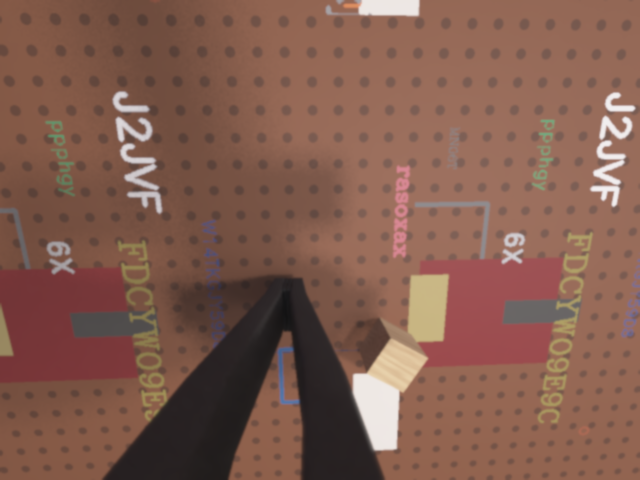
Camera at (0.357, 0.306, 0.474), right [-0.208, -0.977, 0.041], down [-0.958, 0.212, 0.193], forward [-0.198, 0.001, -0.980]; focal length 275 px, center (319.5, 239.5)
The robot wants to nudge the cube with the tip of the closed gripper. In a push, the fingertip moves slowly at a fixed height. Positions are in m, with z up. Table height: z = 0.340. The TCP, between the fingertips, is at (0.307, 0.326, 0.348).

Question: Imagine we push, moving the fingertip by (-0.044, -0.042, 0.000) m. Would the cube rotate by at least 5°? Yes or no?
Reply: Yes
